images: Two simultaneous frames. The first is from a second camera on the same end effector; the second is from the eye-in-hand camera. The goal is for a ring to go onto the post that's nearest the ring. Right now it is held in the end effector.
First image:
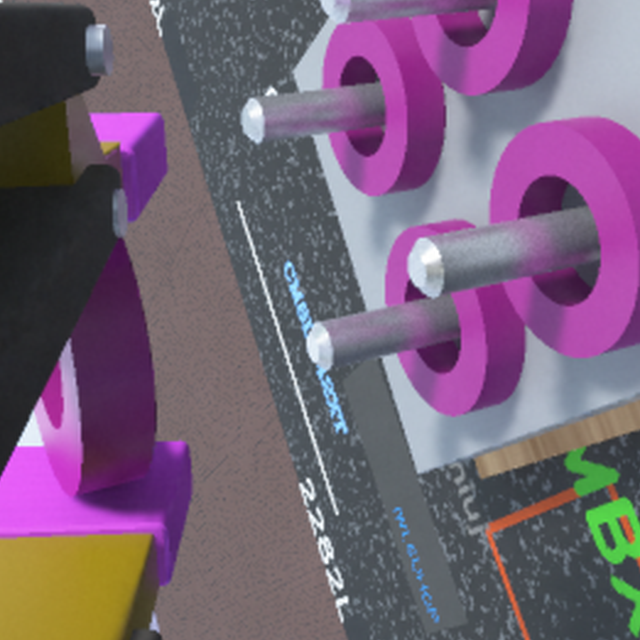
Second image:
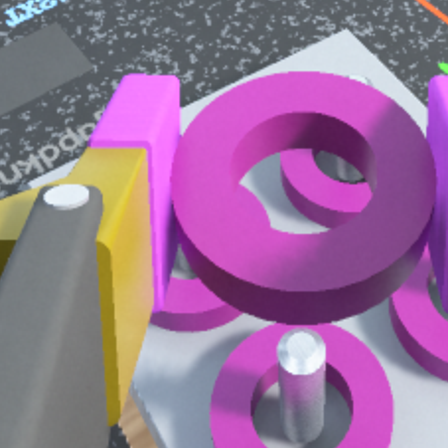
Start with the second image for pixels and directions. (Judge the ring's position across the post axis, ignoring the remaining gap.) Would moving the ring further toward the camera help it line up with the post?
No
